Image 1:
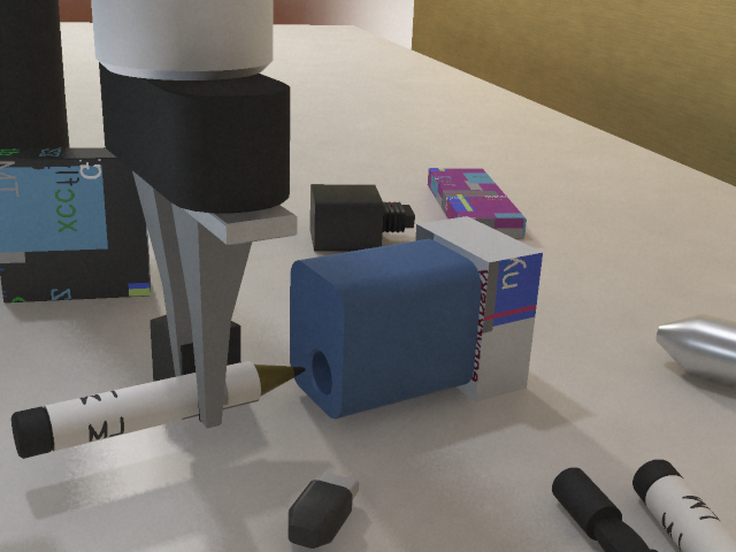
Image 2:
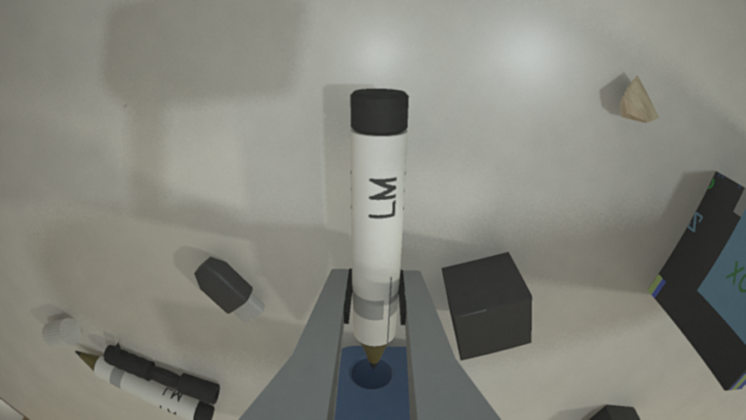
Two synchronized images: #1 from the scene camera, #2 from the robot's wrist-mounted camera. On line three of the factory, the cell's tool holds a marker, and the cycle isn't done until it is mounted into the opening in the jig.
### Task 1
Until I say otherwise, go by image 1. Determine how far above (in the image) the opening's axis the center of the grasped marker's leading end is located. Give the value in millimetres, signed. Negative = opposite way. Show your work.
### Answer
Leading end at (304, 369), opening at (320, 373)
Gap along the axis ≈ 6.2 mm
Pushed straight in, it lands at (319, 365)
Its miss has a component of 7.5 px toward the top of the picture
Scale that way ≈ 2.68 px/mm
Offset = 7.5 / 2.68 = 2.8 mm
Answer: 2.8

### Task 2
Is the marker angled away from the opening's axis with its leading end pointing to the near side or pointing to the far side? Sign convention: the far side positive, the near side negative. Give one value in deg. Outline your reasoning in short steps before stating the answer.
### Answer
If it were straight, the marker would be seen about 66° from end-on
It's seen about 66° from end-on
Its back end leans 66 - 66 = 0°
Answer: 0
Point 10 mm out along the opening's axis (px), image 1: (296, 379)
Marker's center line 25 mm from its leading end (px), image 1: (241, 383)
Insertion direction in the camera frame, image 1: [0.86, -0.16, 0.48]
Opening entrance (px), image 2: (371, 371)
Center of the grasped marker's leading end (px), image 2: (373, 367)
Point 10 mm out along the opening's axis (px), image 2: (372, 355)
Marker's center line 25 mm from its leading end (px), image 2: (374, 322)
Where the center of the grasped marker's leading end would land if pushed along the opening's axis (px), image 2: (373, 377)

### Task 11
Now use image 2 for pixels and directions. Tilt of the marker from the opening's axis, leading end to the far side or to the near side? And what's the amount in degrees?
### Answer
0°
